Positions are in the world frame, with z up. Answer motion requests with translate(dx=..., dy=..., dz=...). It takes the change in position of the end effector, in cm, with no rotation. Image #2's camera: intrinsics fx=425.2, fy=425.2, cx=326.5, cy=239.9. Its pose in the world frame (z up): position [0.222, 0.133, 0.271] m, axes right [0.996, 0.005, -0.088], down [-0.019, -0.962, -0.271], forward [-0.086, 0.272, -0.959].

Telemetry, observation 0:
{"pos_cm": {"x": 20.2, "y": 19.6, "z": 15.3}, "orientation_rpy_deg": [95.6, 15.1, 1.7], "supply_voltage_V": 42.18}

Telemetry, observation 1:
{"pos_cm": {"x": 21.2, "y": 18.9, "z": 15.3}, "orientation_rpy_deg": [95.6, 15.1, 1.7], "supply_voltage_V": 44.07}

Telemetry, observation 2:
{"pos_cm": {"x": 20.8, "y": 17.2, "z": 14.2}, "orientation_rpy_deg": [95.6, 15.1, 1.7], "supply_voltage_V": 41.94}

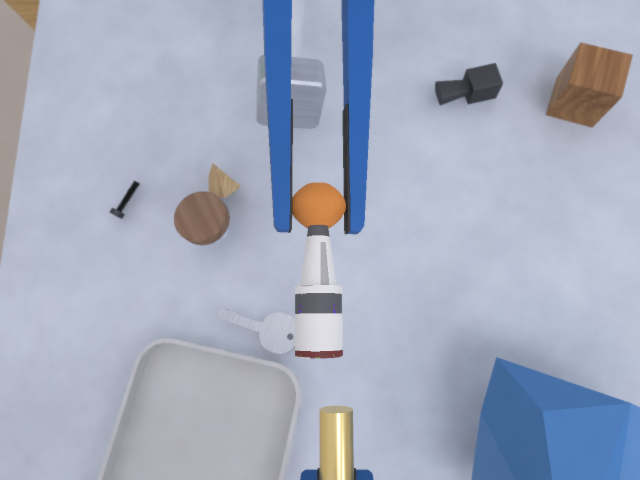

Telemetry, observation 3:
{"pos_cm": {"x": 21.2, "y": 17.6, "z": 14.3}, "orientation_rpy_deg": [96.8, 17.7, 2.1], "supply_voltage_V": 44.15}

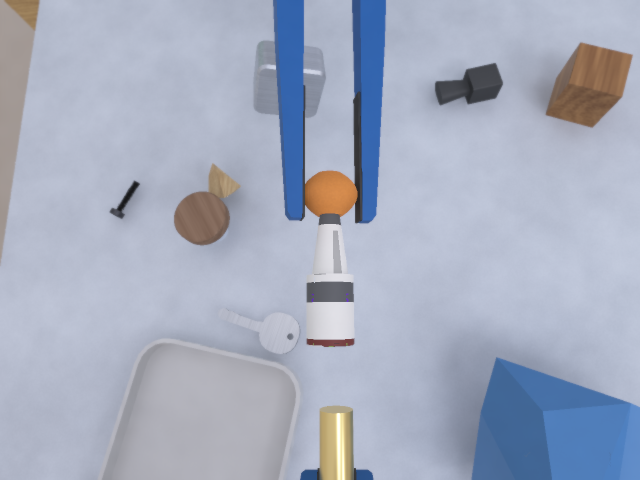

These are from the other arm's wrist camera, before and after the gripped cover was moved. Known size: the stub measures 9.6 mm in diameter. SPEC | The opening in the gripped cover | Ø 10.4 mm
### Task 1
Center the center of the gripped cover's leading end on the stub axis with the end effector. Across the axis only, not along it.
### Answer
translate(dx=0.2, dy=-0.1, dz=0.7)

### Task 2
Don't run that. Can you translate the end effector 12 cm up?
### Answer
translate(dx=0.0, dy=0.0, dz=12.0)

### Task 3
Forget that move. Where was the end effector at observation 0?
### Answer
{"x": 20.2, "y": 19.6, "z": 15.3}

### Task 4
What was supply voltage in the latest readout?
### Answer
44.15 V
